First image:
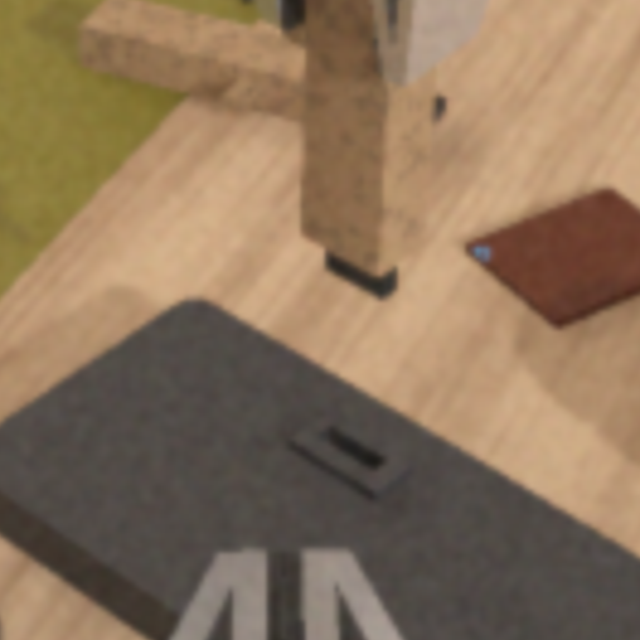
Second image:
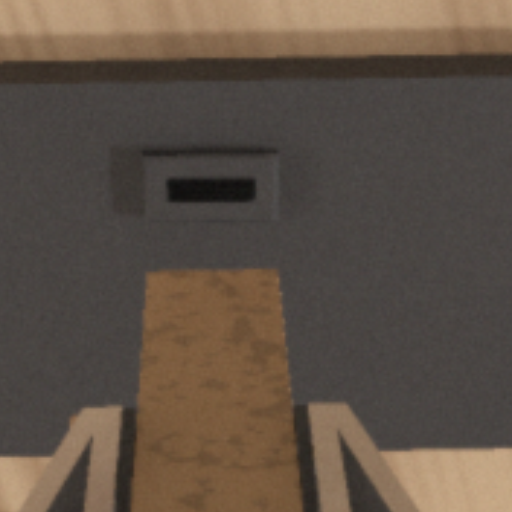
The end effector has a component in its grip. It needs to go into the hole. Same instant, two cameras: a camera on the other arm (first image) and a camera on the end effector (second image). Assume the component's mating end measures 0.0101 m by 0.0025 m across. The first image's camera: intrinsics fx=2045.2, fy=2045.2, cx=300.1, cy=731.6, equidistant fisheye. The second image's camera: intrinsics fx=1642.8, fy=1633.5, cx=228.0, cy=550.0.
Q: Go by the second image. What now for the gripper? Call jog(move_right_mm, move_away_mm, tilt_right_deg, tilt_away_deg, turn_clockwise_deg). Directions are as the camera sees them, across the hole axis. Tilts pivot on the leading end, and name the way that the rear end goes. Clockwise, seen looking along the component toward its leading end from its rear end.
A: jog(0.0, 0.0, 0, 0, 0)
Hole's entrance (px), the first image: (352, 448)
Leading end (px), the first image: (360, 281)
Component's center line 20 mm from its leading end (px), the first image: (366, 155)
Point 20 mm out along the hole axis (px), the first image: (357, 337)
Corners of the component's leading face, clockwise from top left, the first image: (326, 270), (338, 262), (394, 293), (382, 301)
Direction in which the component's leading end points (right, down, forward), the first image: [-0.02, 0.63, 0.78]
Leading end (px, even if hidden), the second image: (212, 286)
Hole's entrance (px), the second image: (211, 190)
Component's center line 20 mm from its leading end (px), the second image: (214, 369)
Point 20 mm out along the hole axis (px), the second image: (212, 252)
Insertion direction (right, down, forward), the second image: [-0.02, -0.53, 0.85]
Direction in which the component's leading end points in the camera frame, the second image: [-0.02, -0.53, 0.85]
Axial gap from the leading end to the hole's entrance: 29.5 mm
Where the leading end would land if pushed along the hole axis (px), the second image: (211, 190)
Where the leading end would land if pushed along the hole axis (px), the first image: (352, 448)
